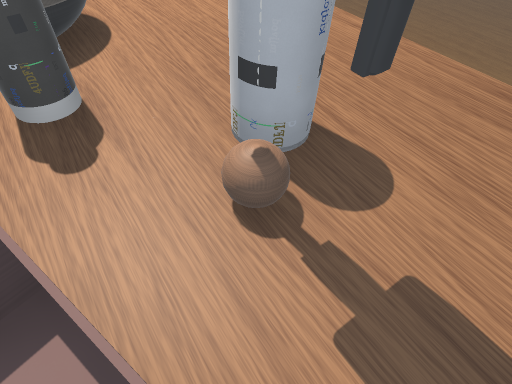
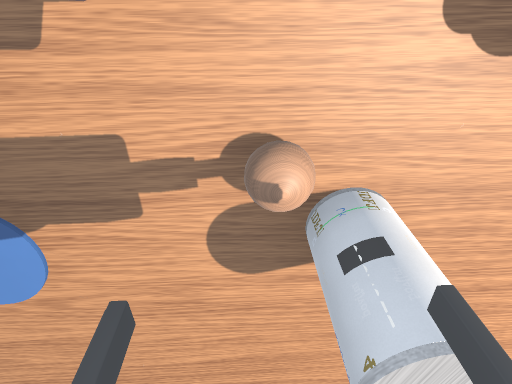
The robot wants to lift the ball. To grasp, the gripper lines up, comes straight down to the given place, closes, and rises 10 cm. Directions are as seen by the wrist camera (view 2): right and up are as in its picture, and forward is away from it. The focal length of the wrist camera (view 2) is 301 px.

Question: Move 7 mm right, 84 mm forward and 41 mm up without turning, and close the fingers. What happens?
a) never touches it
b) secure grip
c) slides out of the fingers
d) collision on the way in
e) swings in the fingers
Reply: b

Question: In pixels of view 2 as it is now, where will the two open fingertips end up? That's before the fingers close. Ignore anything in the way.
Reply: (200, 187) and (361, 180)

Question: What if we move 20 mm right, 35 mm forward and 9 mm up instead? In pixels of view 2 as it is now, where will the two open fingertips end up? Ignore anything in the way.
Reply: (212, 258) and (430, 248)

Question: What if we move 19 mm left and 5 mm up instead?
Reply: (71, 295) and (371, 281)
